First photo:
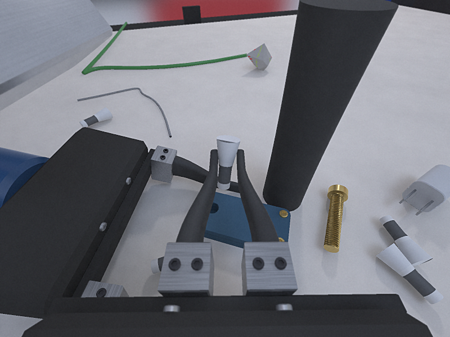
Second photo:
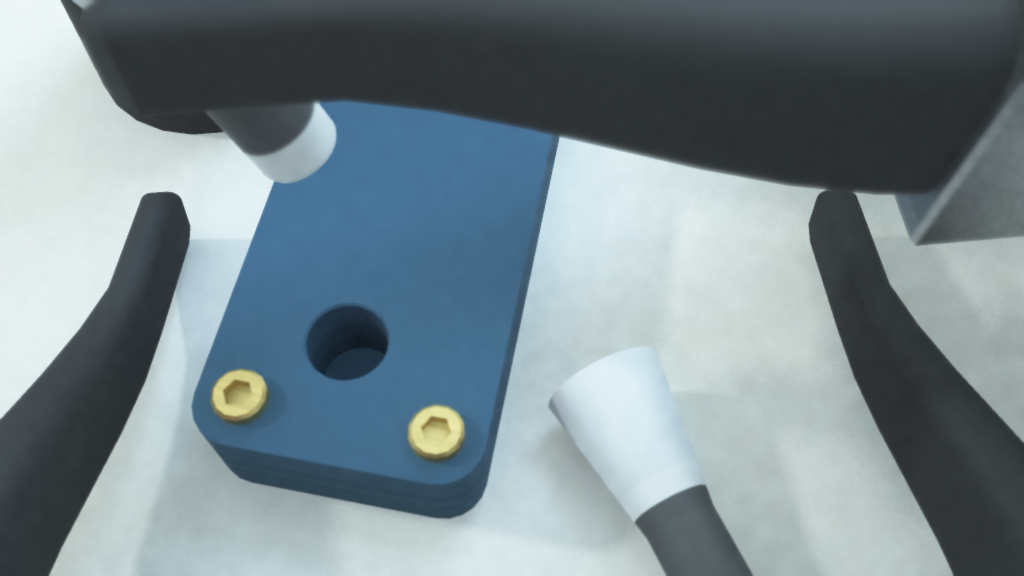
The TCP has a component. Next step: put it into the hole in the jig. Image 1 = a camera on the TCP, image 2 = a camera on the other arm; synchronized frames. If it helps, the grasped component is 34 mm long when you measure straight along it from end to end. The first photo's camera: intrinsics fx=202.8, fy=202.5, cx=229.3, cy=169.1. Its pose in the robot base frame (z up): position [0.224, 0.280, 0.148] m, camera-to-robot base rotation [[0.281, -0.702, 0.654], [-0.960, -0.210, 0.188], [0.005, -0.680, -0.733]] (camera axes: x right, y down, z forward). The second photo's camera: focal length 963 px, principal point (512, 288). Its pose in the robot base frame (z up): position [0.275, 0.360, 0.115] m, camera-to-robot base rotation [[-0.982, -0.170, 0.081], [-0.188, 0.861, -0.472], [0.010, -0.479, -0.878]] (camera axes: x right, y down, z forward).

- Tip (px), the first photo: (223, 186)
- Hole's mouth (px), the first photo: (212, 207)
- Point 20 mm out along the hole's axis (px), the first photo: (210, 192)
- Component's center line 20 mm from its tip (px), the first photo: (226, 159)
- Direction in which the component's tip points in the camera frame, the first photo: [-0.11, 0.89, 0.44]
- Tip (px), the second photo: (299, 149)
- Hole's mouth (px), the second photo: (347, 341)
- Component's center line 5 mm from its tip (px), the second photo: (271, 116)
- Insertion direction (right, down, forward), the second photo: [-0.01, 0.48, 0.88]
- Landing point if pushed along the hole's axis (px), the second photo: (338, 275)
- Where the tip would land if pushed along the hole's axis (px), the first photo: (223, 206)
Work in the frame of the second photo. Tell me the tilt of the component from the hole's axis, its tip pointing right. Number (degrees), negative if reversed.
19
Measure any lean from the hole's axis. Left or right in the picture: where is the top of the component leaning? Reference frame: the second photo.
Left
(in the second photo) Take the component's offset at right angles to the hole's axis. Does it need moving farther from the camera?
No.
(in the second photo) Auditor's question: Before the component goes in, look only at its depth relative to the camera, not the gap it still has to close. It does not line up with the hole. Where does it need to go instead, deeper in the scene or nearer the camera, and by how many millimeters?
Nearer the camera, 8.8 mm
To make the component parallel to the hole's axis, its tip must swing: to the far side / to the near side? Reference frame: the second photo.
Far side
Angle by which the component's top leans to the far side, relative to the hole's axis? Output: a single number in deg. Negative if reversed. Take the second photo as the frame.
11
